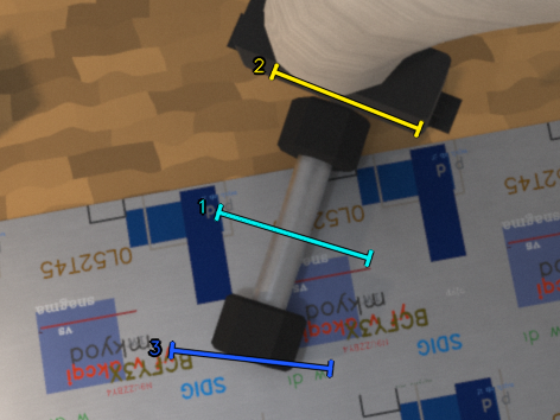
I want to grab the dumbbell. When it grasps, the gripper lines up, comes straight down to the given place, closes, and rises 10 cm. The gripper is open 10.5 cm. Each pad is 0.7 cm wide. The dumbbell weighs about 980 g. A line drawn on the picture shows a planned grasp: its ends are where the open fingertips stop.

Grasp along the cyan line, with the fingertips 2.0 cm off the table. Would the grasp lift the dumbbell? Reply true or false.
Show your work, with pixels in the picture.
Open fingertips: [218, 212] and [368, 258]
Way in: clear.
The fingers overlap it by 1.7 cm from their tips.
Width at the pads: 2.3 cm
Once gripped, the pads press on it head-on.
Weight: about 980 g
Center of mass: [291, 232], 0.1 cm horizontally from the middle of where it's gripped
The pads can hold that.
Answer: true
